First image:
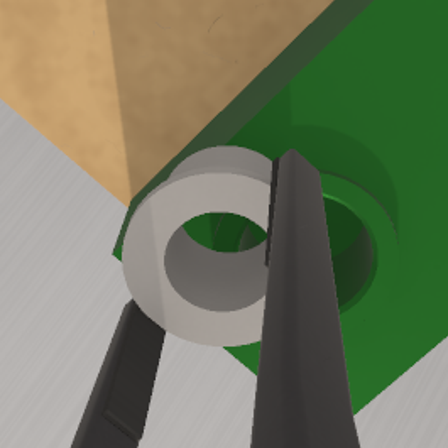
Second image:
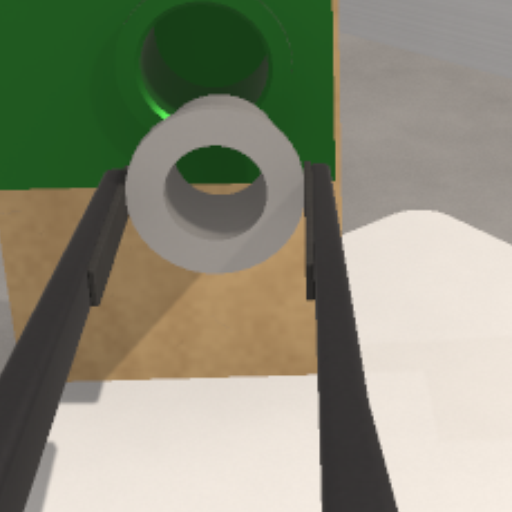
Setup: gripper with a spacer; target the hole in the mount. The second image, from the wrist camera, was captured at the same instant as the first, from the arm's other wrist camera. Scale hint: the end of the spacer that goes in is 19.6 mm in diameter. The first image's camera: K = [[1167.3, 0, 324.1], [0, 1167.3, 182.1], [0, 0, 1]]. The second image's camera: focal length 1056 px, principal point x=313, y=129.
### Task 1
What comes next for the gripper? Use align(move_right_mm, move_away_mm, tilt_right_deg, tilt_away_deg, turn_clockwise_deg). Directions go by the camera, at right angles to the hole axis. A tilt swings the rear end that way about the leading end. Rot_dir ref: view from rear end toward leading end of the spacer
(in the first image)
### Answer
align(12.0, 7.7, 0, -3, 0)
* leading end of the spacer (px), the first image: x=228, y=207
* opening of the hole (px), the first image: x=305, y=258
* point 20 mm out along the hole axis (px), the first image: x=305, y=323
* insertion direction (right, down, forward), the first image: [-0.01, -0.38, 0.93]
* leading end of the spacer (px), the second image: x=220, y=151
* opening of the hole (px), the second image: x=203, y=68
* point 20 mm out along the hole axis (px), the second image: x=192, y=114
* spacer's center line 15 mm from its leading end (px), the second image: x=216, y=188
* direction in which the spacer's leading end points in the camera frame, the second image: [-0.04, -0.34, 0.94]
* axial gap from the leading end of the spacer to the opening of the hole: 0.6 mm
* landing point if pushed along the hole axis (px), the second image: x=220, y=150
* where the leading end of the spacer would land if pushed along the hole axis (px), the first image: x=228, y=205
